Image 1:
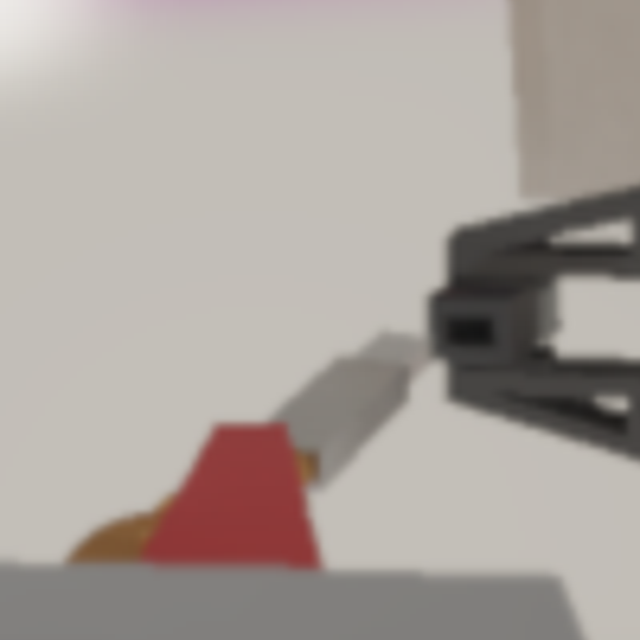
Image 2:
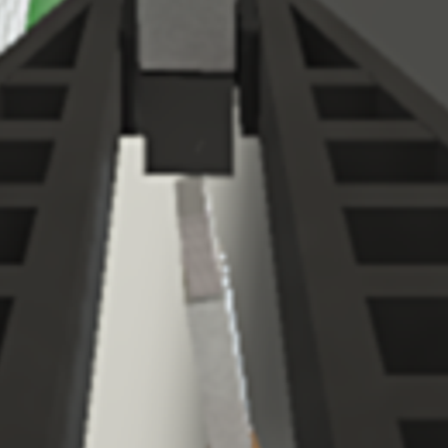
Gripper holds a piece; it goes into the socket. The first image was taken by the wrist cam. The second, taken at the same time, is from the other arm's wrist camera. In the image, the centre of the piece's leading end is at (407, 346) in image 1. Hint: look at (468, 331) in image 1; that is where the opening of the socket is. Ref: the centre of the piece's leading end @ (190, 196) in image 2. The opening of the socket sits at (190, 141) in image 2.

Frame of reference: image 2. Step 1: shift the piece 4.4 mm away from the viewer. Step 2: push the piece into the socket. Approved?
Not yet. That move goes the wrong way. Tilt the piece's back end 7.1° to the left, pivoting on its tip. Turn it 5.9° anticlockwise, as seen from its back end. Move the piece 4.4 mm toward the viewer. Then slide it straight in.
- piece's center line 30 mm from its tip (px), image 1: (313, 435)
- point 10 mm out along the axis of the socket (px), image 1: (442, 347)
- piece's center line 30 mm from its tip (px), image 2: (222, 387)
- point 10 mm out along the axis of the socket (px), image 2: (191, 214)
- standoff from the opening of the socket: 11.1 mm
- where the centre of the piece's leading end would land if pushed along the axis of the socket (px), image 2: (190, 116)
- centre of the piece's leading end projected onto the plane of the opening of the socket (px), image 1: (437, 328)
